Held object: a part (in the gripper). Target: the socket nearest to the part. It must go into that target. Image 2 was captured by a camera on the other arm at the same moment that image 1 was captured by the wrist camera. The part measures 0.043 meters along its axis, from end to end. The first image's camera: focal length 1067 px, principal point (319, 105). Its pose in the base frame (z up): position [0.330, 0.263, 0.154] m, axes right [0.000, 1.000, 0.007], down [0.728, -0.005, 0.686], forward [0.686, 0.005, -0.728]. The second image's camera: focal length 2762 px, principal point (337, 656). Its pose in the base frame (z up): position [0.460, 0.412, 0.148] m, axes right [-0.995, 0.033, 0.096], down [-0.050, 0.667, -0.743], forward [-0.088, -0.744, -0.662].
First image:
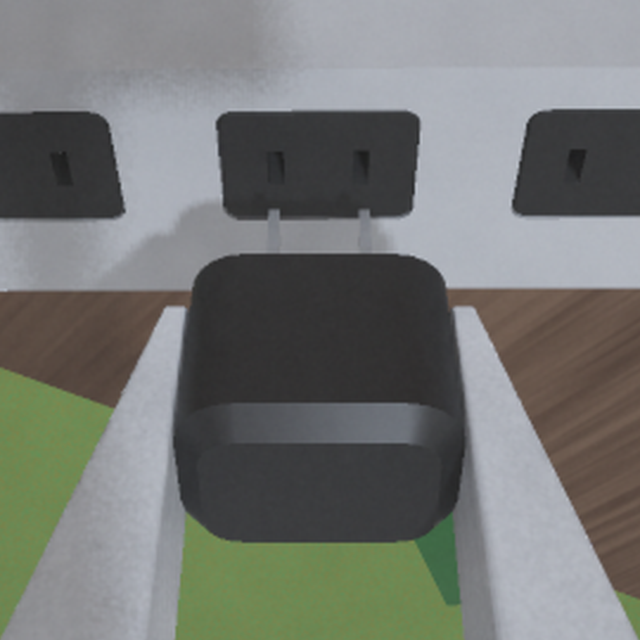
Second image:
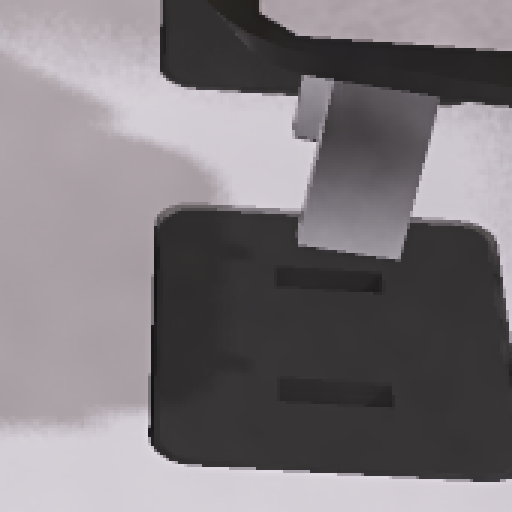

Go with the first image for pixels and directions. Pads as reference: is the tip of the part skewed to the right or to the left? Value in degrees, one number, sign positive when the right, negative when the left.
0

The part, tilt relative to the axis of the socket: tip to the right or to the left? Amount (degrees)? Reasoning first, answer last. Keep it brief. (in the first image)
Tip at (319, 224)
30 mm back along its center line: (319, 398)
If it were straight, that would be at (321, 413)
The difference has a component of 1.6 px to the left
At about 8.27 px/mm, that's 1.6 / 8.27 = 0.2 mm
Its back end leans asin(0.2 / 30) = 0° that way
Final answer: 0 degrees

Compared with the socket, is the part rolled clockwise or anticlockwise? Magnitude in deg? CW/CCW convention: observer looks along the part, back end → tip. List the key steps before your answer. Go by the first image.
Across its tip, its midline runs from (269, 224) to (369, 224)
Matched to the socket, that would run from (269, 224) to (369, 224)
So it's rolled about 0°
Final answer: 0 degrees

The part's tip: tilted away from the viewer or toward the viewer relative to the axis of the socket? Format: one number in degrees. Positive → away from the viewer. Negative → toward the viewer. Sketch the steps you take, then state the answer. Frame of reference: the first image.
Tip at (319, 224)
30 mm back along its center line: (319, 398)
If it were straight, that would be at (321, 413)
The difference has a component of 13.7 px toward the viewer
At about 4.42 px/mm, that's 13.7 / 4.42 = 3.1 mm
Its back end leans asin(3.1 / 30) = 6° that way, so its tip points away from the viewer
Final answer: 6
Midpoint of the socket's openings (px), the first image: (318, 168)
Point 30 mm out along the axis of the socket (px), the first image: (319, 337)
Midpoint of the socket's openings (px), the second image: (332, 334)
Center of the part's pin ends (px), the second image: (343, 195)
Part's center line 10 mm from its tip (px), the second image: (376, 55)
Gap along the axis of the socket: 10.7 mm
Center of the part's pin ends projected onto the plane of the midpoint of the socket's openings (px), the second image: (327, 335)
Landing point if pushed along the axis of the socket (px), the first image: (318, 169)

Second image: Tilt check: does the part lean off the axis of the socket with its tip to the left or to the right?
Left

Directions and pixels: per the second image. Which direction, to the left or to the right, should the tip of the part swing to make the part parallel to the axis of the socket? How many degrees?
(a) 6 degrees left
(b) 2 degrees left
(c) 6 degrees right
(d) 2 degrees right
c
